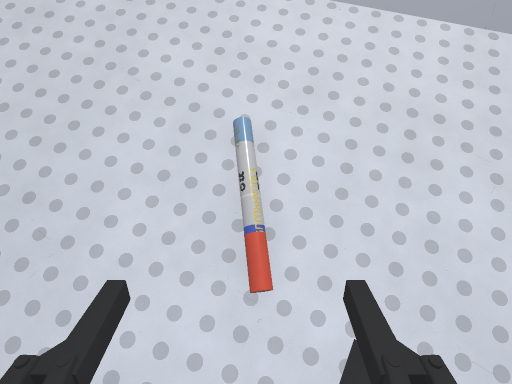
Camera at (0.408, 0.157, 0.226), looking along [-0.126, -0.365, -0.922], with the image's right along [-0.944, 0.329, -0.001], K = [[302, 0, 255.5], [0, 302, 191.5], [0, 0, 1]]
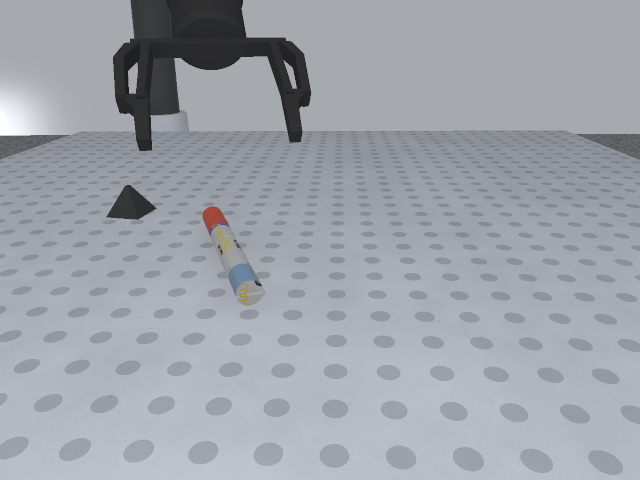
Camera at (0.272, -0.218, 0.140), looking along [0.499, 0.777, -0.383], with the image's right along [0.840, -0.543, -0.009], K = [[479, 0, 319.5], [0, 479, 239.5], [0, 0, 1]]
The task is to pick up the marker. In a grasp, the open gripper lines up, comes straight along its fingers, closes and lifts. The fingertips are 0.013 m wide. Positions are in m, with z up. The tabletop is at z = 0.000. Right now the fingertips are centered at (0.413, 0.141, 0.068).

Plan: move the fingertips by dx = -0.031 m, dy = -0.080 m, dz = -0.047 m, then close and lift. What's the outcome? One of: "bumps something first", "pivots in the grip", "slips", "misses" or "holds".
slips
